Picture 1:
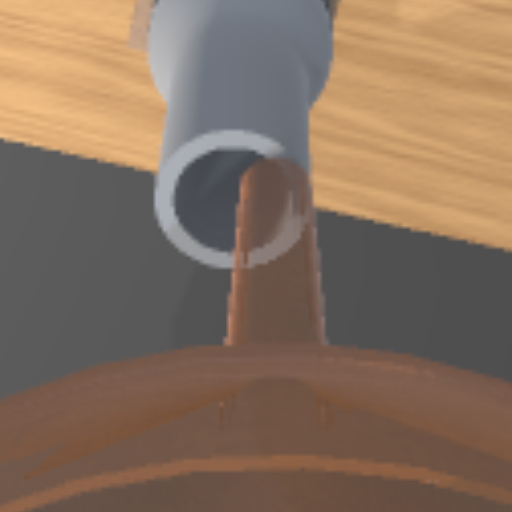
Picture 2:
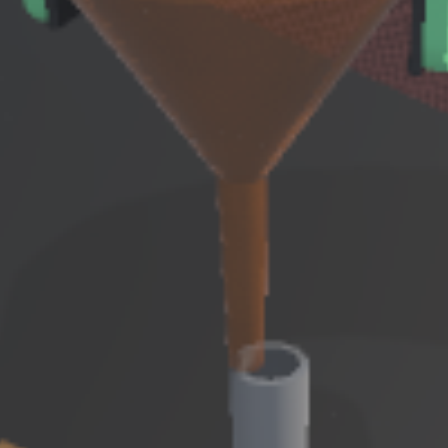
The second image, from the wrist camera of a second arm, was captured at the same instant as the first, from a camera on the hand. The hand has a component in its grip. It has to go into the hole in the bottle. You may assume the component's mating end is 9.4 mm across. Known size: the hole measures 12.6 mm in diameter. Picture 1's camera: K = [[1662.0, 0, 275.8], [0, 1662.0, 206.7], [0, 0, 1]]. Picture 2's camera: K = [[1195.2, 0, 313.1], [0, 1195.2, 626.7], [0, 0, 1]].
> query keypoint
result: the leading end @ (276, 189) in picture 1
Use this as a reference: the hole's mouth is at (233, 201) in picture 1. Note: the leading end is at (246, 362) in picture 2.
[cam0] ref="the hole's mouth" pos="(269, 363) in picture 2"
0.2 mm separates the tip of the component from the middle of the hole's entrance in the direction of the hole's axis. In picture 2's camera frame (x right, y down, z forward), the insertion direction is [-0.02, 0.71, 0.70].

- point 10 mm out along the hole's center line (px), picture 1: (230, 248)
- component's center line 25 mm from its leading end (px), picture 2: (243, 250)
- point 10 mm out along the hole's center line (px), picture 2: (268, 320)
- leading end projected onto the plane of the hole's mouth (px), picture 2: (246, 362)
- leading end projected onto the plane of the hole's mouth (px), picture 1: (276, 188)
